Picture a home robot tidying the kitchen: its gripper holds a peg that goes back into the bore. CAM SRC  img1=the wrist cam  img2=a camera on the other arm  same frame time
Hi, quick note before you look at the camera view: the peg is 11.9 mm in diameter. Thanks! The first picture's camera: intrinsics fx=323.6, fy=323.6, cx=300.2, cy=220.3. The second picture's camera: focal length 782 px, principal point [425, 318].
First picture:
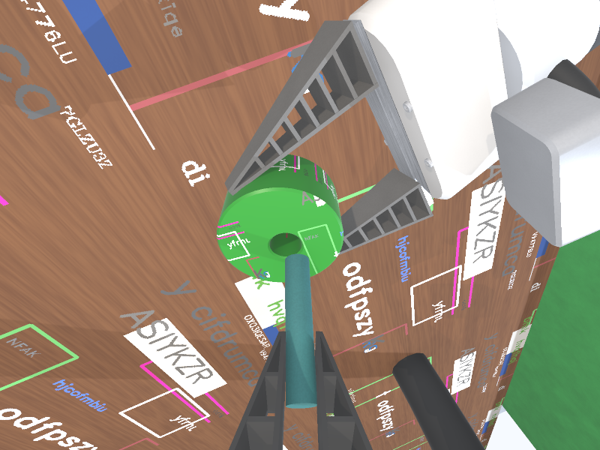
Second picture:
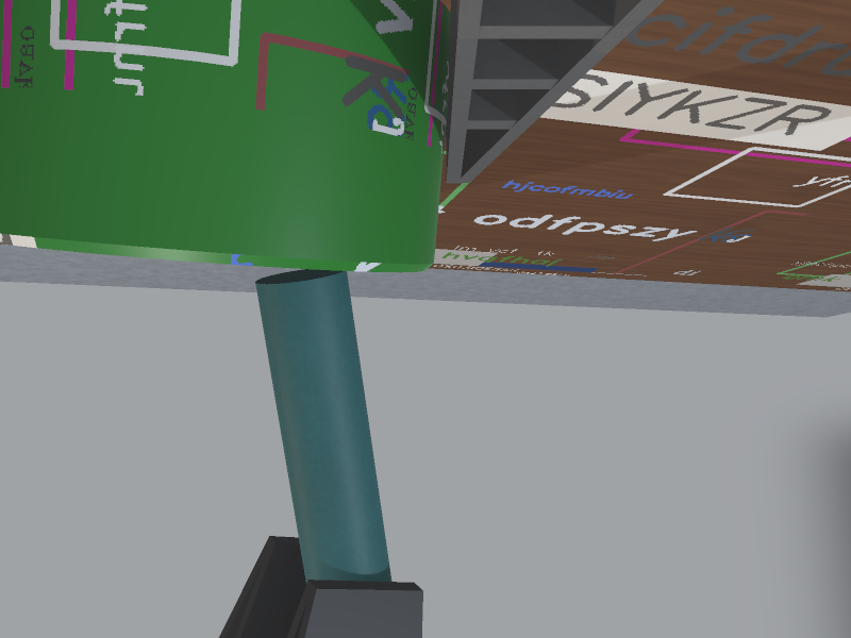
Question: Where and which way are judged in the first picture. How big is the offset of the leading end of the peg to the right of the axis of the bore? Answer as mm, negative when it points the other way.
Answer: 5.6
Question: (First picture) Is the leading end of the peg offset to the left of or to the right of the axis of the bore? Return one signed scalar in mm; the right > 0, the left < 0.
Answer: 5.6
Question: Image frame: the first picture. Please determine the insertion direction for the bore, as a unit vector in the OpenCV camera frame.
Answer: [-0.02, -0.63, 0.78]
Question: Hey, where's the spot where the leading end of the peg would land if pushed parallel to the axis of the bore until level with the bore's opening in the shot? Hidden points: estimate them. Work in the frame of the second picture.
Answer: [302, 260]
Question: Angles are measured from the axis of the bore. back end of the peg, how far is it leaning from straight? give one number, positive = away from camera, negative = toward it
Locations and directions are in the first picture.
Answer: +13°
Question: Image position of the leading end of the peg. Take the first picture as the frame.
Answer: [297, 260]
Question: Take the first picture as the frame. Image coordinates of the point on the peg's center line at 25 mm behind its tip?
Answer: [298, 308]
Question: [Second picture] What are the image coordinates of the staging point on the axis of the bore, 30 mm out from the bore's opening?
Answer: [218, 475]
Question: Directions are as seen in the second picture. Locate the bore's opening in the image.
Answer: [231, 253]
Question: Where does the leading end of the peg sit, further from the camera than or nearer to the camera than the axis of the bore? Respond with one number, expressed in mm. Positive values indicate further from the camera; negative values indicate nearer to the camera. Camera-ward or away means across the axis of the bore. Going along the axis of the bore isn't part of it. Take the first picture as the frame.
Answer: 7.6
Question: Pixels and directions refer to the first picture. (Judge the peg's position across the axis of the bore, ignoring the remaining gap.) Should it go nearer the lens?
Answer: Yes
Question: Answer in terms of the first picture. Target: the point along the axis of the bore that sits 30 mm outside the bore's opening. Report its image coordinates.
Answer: [284, 296]
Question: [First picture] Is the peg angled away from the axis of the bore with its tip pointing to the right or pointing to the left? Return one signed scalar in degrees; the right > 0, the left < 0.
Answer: -1
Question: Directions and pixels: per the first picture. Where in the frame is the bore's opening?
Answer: [285, 246]
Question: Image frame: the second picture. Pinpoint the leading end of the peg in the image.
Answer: [301, 275]
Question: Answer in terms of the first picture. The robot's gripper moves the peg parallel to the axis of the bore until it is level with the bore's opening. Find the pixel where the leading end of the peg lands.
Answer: [296, 257]
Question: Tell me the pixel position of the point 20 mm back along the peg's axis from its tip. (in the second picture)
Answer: [324, 419]
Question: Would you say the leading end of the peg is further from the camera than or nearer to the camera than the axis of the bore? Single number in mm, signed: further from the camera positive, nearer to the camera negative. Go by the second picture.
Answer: -2.5
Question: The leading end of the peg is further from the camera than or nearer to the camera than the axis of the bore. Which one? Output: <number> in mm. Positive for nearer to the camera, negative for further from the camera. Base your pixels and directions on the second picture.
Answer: 2.5
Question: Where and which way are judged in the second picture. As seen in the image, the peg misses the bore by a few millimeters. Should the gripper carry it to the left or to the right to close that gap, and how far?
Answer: To the left, 9.1 mm
